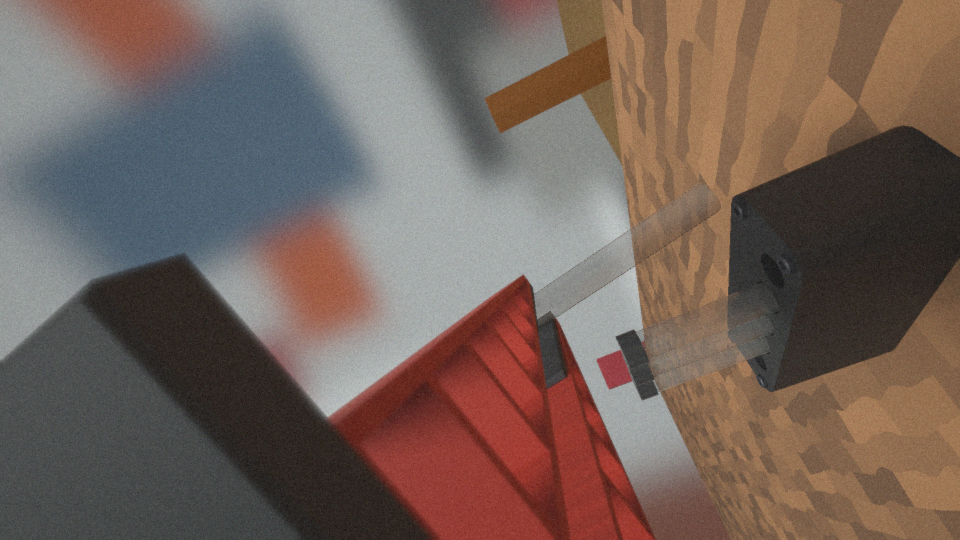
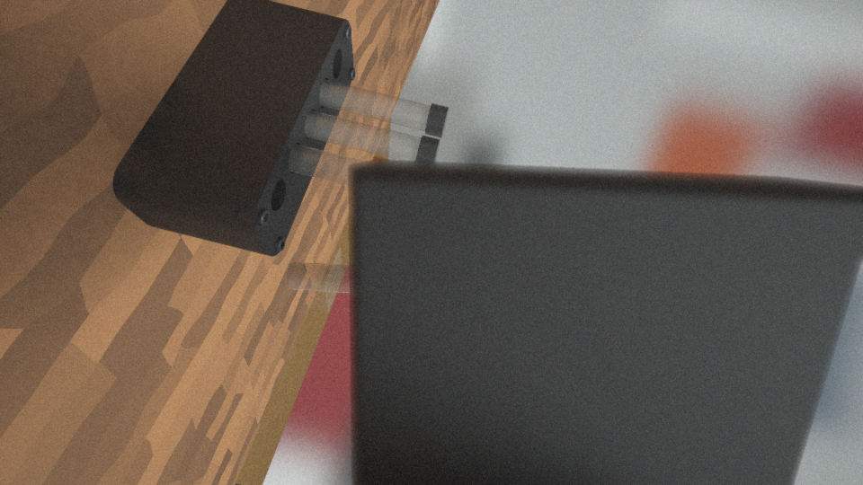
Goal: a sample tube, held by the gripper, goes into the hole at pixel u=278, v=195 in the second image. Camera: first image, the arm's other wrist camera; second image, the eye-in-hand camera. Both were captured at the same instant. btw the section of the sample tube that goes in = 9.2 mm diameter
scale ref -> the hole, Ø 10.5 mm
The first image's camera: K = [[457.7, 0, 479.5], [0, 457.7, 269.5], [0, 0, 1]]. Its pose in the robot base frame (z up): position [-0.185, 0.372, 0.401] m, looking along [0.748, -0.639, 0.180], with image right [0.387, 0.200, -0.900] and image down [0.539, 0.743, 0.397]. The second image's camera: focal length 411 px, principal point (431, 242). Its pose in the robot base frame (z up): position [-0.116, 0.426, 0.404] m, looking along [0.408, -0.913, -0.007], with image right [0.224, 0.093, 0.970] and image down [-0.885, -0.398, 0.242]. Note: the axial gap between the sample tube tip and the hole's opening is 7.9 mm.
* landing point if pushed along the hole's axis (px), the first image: (740, 183)
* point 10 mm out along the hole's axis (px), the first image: (735, 285)
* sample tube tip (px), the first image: (710, 195)
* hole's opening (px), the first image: (772, 270)
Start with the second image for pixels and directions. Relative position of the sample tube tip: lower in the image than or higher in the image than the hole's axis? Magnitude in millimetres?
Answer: lower, 24 mm
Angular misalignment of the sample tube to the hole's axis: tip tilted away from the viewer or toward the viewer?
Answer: away
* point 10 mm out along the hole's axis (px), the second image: (309, 202)
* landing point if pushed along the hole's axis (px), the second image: (269, 269)
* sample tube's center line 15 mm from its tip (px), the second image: (335, 278)
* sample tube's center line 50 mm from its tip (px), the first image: (554, 299)
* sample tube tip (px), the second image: (291, 275)
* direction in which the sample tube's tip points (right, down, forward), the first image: [0.80, -0.57, -0.20]
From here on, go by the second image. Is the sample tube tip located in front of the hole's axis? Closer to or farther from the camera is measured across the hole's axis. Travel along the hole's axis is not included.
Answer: no
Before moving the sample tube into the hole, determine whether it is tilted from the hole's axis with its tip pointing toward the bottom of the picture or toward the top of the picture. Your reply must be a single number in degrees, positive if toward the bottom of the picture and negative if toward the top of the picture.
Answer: +11
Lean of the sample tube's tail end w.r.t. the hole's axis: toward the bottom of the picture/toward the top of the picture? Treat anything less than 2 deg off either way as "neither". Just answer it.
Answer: up
